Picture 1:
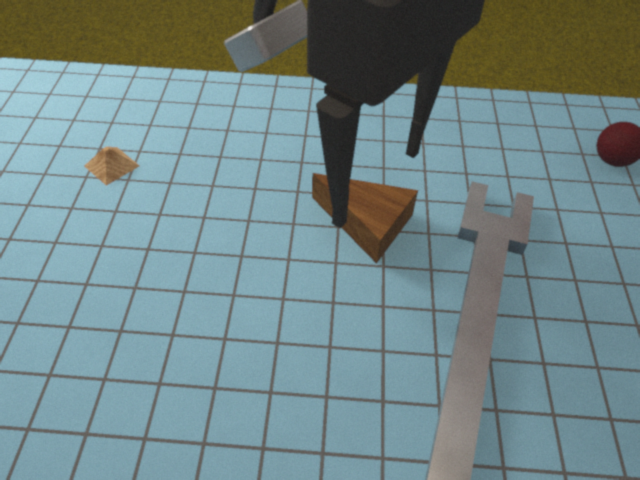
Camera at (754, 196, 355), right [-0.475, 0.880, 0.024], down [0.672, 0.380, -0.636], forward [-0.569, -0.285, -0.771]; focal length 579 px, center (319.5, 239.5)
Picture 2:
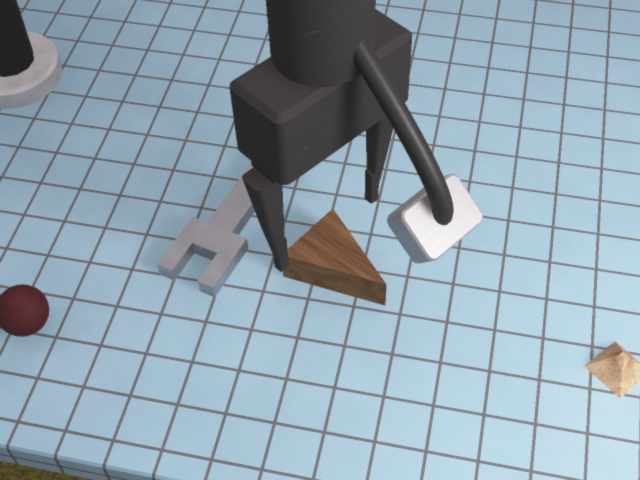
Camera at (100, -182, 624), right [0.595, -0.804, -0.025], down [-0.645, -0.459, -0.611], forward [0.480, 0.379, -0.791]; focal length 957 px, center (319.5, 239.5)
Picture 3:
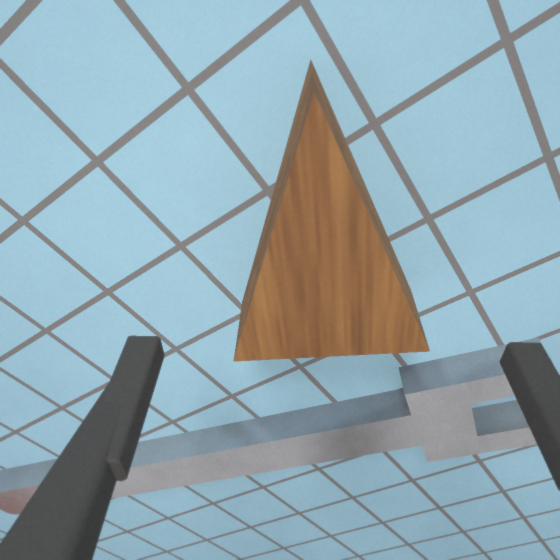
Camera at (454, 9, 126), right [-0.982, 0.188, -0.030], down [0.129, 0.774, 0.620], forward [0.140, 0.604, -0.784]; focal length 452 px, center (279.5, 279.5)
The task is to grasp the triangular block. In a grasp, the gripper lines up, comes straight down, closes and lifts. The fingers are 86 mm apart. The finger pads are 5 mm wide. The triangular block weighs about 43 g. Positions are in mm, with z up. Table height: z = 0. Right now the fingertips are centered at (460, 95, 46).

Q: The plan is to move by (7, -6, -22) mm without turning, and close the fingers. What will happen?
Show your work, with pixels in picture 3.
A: Open fingertips: (150, 278) and (450, 282)
Their height above the table: 24 mm
Way in: clear.
The fingers overlap it by 5 mm from their tips.
Width at the pads: 42 mm
Once gripped, the pads press on it about 20° from head-on.
Weight: about 43 g
Center of mass: (323, 260), 0 mm horizontally from the middle of where it's gripped
The pads can hold that.
Answer: It's held firmly, and lifts cleanly.

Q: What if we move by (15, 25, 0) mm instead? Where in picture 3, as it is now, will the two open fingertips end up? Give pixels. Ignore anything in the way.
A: (145, 410) and (439, 416)

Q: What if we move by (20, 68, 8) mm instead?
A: (170, 506) and (426, 513)
